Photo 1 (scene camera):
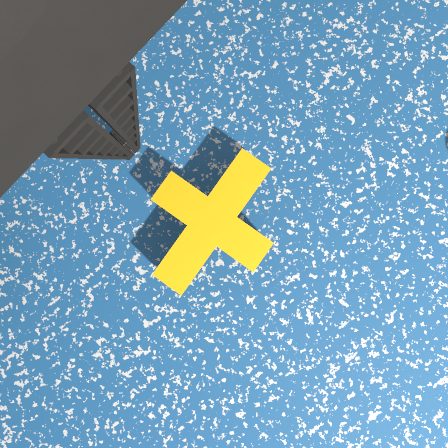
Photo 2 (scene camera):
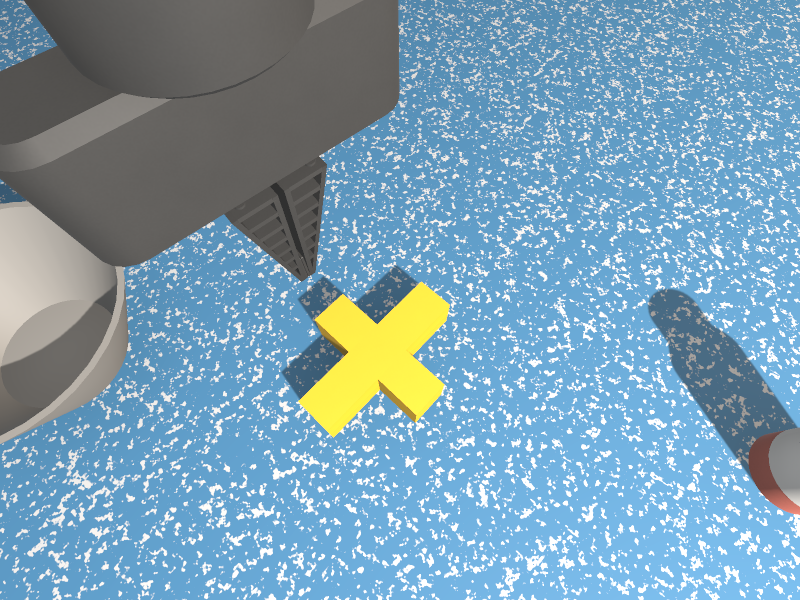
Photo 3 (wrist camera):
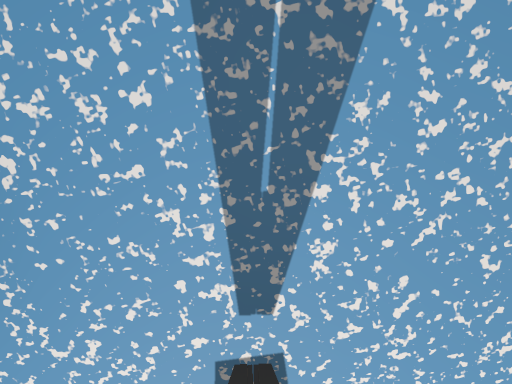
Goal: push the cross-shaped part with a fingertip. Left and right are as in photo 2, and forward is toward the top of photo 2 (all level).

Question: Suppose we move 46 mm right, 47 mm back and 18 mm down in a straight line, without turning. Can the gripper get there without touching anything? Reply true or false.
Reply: false
